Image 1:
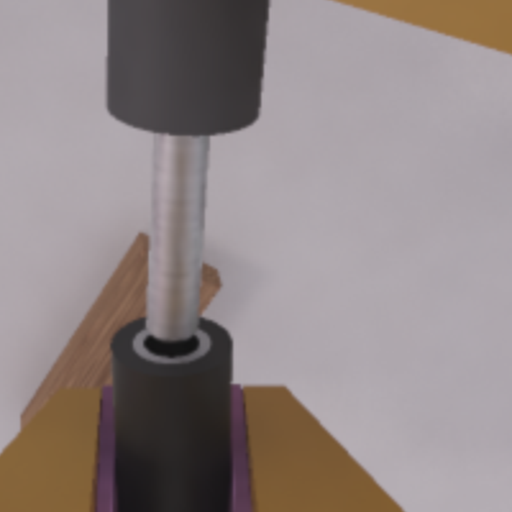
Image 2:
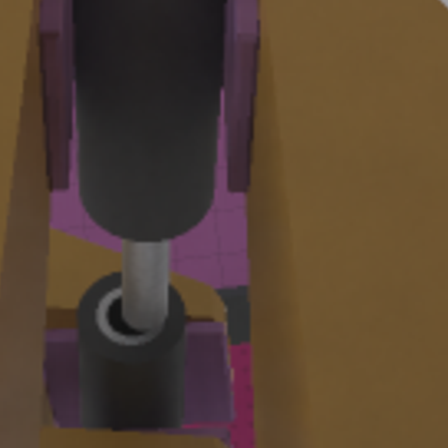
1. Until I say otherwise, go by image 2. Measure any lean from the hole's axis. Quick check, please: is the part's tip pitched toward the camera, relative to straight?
No
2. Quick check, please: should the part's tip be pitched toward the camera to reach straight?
Yes
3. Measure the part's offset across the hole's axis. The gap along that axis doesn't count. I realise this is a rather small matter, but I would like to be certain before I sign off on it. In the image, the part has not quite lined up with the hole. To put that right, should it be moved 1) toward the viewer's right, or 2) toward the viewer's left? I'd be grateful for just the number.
2
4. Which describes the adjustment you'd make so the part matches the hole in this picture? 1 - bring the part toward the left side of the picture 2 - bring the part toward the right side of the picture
1
